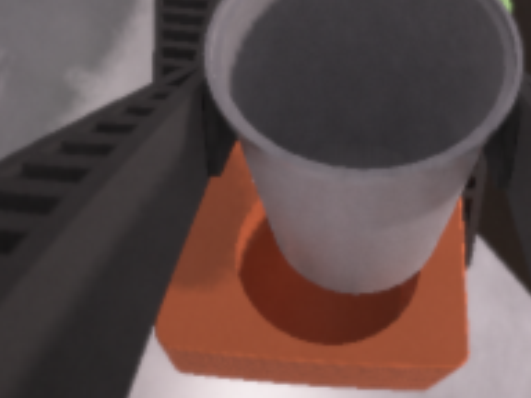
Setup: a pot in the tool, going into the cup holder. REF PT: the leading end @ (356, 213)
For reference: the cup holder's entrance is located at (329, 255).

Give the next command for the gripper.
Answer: Swing the pot's back end 7° right, pivoting on its leading end. Shift the pot 0.34 cm left and 0.71 cm toward the camera. Then push it straight in.

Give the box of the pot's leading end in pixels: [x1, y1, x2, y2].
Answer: [272, 142, 441, 293]

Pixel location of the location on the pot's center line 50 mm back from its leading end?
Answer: (362, 87)

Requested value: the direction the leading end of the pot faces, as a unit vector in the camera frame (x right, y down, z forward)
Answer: [-0.02, 0.58, 0.81]

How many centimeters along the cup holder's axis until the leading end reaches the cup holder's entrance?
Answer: 1.35 cm

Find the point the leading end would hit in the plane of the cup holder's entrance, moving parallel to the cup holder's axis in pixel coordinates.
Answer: (349, 235)
